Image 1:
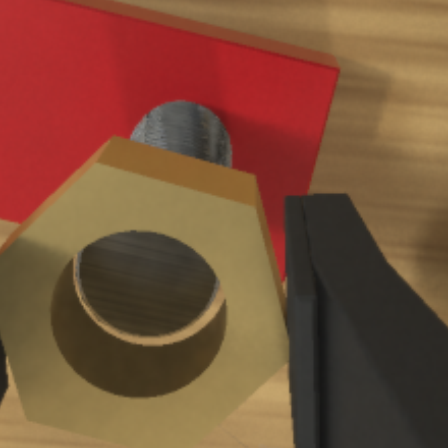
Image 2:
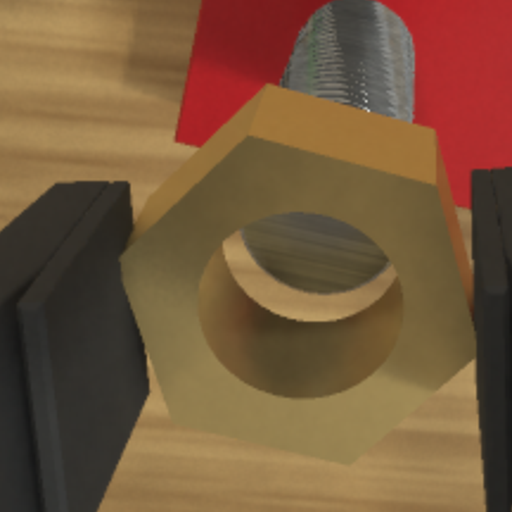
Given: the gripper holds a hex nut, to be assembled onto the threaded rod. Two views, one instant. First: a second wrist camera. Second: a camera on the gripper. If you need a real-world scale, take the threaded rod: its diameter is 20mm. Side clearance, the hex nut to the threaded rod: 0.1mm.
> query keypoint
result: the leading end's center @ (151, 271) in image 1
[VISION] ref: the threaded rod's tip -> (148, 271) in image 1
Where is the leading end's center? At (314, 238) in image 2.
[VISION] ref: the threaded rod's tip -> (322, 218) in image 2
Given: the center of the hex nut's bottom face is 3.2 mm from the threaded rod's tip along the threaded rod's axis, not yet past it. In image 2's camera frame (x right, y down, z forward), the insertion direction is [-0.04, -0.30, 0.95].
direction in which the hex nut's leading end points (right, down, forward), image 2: [-0.04, -0.32, 0.95]
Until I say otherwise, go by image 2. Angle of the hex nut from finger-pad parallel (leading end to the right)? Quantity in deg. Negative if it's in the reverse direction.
0
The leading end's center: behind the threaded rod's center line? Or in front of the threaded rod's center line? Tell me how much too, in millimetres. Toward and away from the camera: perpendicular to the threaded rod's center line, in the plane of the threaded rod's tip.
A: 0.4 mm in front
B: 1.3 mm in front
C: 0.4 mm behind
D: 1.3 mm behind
D
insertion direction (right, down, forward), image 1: [-0.03, -0.23, 0.97]
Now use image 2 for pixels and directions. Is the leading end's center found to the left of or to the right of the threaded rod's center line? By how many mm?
left, 0.5 mm
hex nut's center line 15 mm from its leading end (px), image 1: (140, 309)
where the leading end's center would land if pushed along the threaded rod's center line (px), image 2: (316, 228)
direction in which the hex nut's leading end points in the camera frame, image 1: [-0.03, -0.21, 0.98]
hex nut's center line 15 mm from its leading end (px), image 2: (302, 298)
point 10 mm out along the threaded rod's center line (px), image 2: (316, 253)
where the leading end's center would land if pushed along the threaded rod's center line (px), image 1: (153, 263)
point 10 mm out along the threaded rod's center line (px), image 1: (141, 297)
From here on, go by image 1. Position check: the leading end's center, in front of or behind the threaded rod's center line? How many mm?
in front, 1.3 mm
